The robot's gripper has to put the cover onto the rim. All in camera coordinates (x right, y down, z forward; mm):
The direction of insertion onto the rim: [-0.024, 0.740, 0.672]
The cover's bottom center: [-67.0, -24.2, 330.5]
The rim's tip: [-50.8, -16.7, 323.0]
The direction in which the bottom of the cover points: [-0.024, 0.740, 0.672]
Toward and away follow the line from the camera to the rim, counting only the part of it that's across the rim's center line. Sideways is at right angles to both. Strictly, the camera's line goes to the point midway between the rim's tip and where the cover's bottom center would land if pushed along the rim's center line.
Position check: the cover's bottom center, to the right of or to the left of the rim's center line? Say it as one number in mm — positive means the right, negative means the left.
-13.7
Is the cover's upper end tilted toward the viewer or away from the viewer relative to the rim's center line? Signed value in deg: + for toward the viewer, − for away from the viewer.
0.0
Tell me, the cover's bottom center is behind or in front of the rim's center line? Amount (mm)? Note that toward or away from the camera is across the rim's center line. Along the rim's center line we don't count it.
Behind, 13.7 mm
